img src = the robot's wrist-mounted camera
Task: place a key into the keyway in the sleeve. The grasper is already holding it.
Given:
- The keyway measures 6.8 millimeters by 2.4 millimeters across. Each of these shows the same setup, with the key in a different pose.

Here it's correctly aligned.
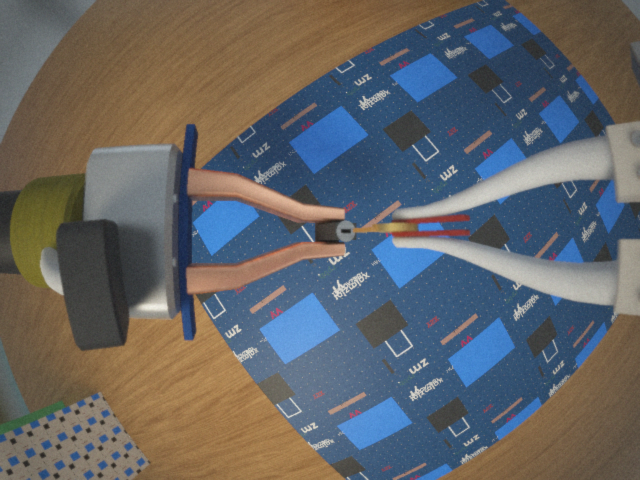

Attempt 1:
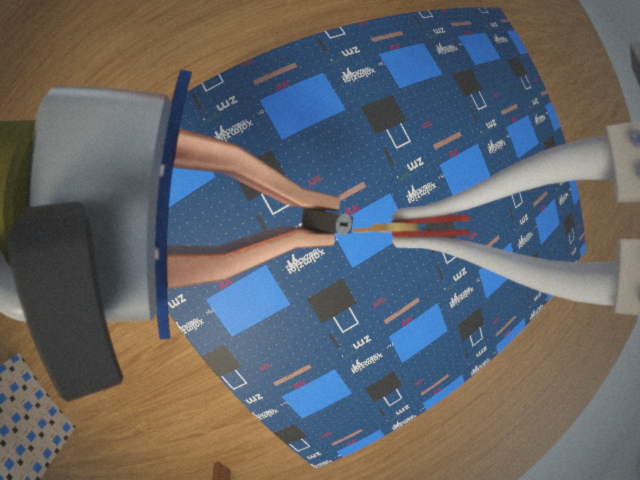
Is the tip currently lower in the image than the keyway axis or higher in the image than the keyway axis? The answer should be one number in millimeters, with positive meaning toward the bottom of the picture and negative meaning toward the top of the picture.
+1.7
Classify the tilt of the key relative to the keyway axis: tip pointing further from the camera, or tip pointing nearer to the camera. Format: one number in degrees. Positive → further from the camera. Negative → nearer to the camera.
+20
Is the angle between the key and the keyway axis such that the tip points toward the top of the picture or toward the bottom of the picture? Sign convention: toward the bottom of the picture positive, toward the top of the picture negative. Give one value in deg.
+9
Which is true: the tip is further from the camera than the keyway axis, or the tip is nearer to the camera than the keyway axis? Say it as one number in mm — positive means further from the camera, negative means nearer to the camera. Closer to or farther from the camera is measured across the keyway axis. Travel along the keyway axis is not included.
+1.8
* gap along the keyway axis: 8.0 mm
